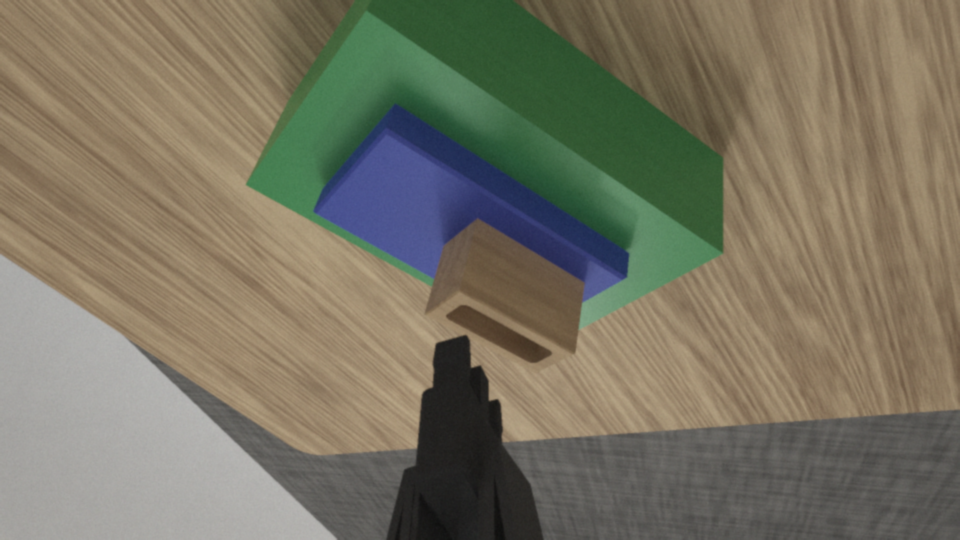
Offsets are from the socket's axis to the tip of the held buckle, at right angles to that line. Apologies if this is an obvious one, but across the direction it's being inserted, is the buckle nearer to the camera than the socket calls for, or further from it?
nearer

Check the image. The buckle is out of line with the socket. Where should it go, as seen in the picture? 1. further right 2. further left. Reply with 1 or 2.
1

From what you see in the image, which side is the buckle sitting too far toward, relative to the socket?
The left

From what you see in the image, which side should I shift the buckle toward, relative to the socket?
The right

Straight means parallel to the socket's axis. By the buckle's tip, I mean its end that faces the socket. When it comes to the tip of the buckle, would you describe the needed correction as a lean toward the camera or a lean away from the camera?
Toward

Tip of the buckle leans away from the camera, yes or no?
Yes

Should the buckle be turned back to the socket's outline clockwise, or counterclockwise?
counterclockwise

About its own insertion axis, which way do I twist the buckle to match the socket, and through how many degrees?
Counterclockwise, through 33.6 degrees.

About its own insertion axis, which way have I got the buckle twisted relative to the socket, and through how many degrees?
Clockwise, through 33.6 degrees.

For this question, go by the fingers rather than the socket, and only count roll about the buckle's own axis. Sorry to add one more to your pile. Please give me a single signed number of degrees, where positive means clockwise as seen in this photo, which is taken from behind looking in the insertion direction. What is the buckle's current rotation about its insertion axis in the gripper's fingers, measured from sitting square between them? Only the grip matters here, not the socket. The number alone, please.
6.5

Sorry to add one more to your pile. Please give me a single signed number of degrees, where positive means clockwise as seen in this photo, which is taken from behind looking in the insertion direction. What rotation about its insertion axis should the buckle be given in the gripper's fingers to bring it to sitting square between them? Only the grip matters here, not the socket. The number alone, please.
-6.5

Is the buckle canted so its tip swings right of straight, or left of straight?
Left

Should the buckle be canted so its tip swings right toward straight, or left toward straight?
Right

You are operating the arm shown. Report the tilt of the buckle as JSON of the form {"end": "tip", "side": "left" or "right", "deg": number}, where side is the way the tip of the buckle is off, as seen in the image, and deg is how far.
{"end": "tip", "side": "left", "deg": 8.4}
